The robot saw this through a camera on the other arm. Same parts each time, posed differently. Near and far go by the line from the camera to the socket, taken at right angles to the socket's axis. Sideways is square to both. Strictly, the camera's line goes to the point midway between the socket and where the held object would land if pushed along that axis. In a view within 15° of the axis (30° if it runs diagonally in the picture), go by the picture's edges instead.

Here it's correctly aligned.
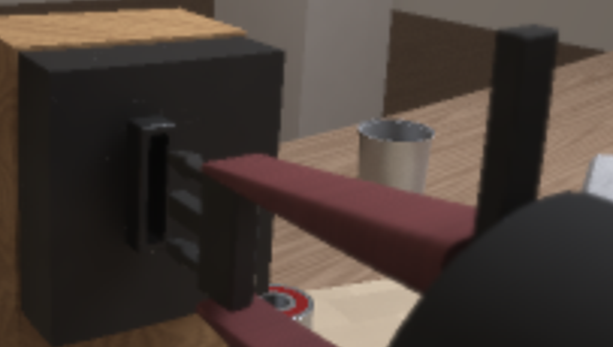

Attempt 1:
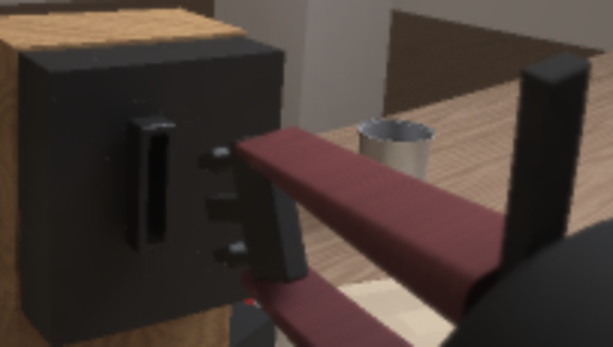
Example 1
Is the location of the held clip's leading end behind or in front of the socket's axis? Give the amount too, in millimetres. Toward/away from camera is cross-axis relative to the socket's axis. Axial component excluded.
Behind, 6.6 mm
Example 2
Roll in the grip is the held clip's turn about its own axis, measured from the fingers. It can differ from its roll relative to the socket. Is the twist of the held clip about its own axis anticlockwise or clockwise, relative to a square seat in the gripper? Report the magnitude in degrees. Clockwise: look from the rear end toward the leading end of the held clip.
Clockwise, 10 deg

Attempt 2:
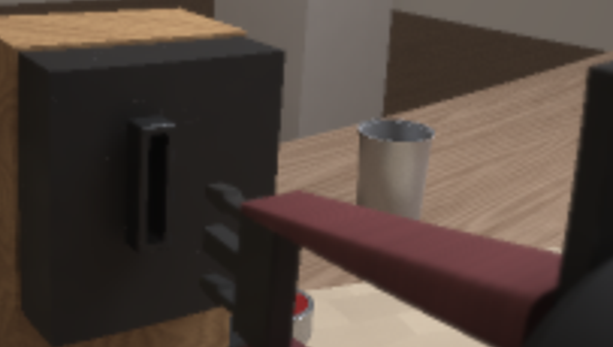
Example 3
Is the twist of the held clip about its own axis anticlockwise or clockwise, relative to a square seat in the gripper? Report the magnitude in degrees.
0 deg

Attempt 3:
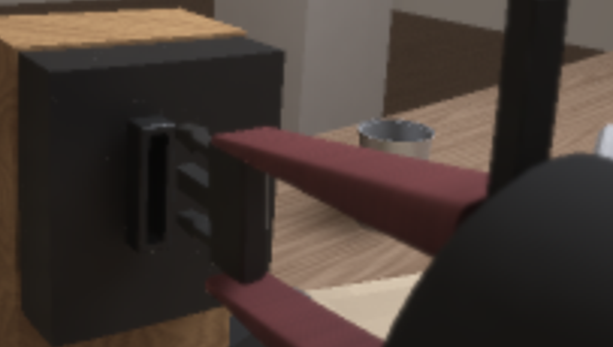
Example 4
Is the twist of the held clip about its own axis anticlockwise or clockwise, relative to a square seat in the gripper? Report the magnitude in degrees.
Anticlockwise, 5 deg

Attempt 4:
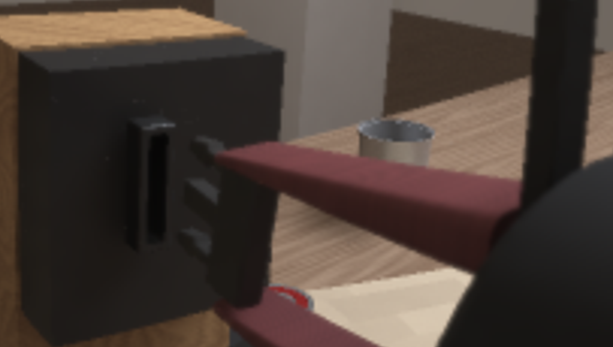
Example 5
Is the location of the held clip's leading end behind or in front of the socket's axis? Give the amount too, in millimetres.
In front, 4.6 mm
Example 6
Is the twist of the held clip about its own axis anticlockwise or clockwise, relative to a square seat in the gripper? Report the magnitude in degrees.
Clockwise, 6 deg

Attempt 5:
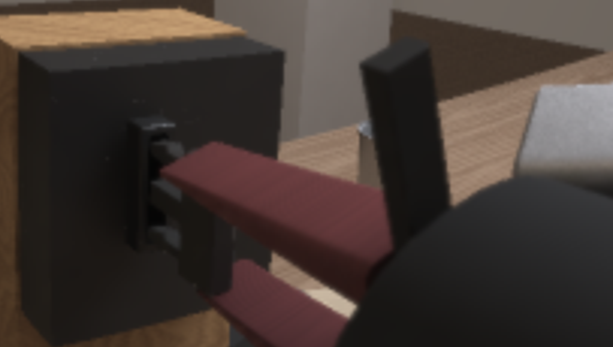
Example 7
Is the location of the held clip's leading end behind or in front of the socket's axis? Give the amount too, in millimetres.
In front, 0.1 mm
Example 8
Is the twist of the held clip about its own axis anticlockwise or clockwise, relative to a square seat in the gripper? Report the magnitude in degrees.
Clockwise, 19 deg

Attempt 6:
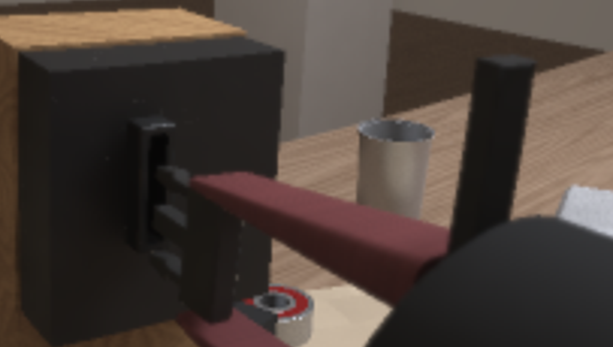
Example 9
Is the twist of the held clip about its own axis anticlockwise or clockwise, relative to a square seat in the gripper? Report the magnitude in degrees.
0 deg

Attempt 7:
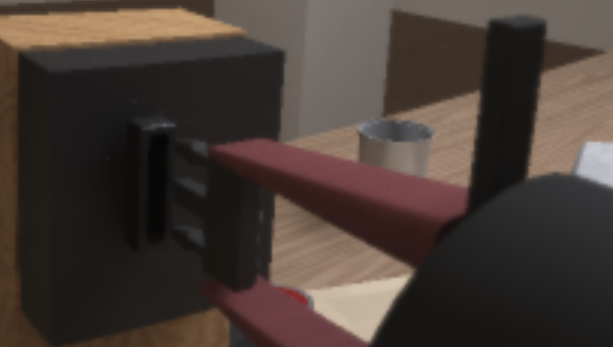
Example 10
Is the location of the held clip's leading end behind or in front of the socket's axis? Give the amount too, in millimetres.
Behind, 5.3 mm
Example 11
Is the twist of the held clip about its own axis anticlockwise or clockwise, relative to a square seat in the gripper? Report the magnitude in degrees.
Clockwise, 2 deg
